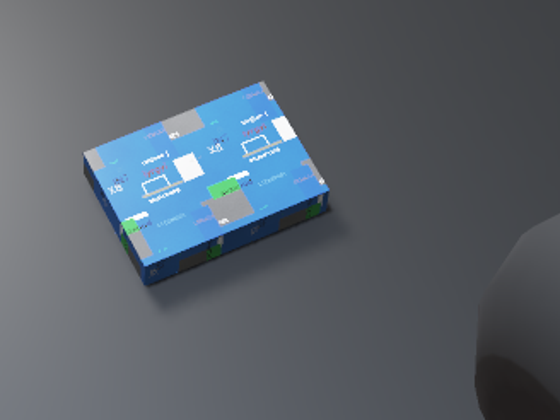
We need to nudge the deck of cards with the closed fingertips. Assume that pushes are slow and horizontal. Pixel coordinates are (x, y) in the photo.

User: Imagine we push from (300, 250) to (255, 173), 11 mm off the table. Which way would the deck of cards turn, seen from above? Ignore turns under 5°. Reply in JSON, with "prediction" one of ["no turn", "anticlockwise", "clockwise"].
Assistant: {"prediction": "anticlockwise"}
